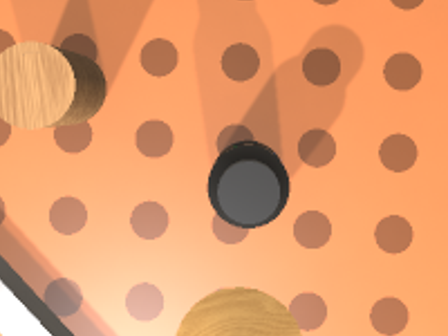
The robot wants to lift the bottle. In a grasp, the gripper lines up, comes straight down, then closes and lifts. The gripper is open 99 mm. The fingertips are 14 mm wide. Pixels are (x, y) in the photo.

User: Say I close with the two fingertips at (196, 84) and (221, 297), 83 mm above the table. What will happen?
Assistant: It slips out as the fingers close.
